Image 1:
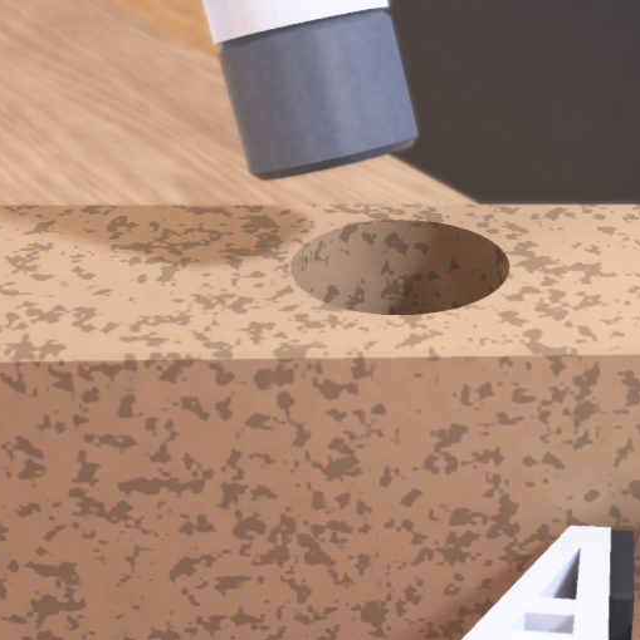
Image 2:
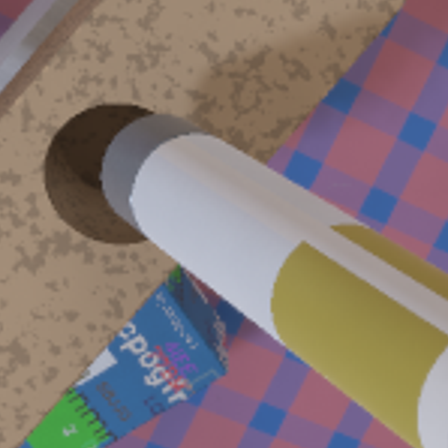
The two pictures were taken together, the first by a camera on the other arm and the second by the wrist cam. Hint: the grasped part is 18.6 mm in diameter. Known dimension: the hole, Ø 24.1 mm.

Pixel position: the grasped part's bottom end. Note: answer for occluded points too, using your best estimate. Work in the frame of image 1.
[336, 162]
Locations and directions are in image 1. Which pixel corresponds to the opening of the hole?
[401, 264]
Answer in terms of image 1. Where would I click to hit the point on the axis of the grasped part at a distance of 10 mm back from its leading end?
[313, 69]
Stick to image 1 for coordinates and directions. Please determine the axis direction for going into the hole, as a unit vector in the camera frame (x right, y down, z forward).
[-0.04, 0.87, 0.50]
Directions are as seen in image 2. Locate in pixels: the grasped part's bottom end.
[157, 169]
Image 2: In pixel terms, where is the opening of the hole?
[120, 175]
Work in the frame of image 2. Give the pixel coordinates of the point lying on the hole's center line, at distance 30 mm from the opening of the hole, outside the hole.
[112, 227]
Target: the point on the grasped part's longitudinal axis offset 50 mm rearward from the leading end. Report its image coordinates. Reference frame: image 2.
[293, 263]
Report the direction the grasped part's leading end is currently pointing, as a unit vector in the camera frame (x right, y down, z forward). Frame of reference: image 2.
[-0.57, -0.30, 0.77]
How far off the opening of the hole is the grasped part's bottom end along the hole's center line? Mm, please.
11.1 mm
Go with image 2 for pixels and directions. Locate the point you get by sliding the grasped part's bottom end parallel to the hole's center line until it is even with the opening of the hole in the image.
[158, 152]
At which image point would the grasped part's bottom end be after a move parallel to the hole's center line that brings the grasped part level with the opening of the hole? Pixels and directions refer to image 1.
[339, 255]
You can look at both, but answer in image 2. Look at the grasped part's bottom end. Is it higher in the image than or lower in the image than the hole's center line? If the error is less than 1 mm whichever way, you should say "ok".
Higher
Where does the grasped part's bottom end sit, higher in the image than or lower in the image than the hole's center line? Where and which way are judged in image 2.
Higher
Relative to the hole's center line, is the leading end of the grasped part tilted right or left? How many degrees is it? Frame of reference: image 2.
Left, 21.3°
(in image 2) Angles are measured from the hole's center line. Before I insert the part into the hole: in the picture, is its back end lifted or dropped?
Dropped
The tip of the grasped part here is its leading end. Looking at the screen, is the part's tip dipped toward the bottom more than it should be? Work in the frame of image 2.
No
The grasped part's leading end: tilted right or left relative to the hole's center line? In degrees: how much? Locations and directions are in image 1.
Right, 12.4°
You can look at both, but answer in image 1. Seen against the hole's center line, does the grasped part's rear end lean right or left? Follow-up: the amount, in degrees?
Left, 12.4°
